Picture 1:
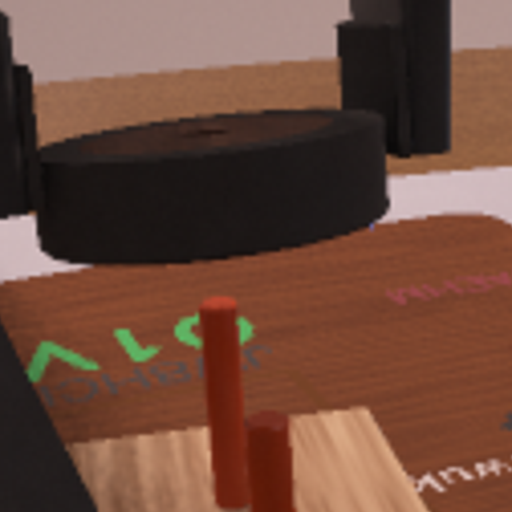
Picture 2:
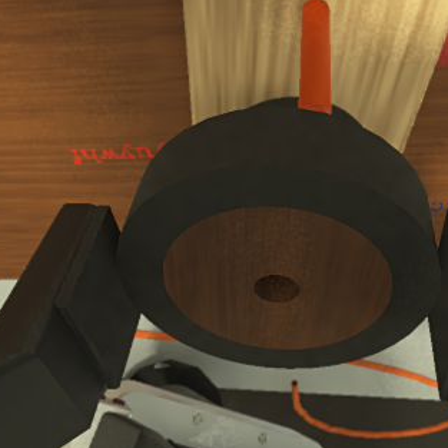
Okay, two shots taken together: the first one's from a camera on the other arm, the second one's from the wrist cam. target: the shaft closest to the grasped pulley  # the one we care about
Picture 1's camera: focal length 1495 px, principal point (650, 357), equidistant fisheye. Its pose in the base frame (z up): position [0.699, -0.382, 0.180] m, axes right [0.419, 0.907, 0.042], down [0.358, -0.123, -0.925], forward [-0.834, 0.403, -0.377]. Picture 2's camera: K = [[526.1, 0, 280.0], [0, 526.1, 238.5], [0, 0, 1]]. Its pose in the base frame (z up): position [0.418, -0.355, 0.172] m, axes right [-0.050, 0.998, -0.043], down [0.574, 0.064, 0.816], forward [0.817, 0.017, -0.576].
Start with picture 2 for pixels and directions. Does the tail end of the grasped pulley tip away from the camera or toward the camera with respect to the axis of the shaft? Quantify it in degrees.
toward, 8°
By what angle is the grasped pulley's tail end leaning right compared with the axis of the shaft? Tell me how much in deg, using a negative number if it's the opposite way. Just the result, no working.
-1
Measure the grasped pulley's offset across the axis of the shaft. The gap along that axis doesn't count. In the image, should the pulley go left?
No
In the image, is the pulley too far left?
Yes
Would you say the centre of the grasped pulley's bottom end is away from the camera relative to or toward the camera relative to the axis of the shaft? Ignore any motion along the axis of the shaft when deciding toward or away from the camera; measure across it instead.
toward
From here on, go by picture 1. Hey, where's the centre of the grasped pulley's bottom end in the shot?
(214, 227)
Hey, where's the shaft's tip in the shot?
(266, 418)
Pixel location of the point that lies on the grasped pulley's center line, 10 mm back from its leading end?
(207, 158)
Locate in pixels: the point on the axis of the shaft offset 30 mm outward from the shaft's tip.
(255, 228)
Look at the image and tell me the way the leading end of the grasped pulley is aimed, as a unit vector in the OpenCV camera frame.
[0.04, 0.96, 0.28]
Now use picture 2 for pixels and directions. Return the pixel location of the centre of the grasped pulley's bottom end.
(282, 227)
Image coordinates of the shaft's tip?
(314, 119)
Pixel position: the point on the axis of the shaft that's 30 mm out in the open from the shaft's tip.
(313, 232)
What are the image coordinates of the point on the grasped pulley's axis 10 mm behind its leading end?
(278, 271)
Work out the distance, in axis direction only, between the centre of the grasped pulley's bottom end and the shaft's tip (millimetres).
30.3 mm
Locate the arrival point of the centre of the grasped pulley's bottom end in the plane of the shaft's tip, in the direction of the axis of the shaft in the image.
(288, 112)
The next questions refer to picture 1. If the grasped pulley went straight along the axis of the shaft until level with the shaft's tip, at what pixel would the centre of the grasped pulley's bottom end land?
(227, 420)
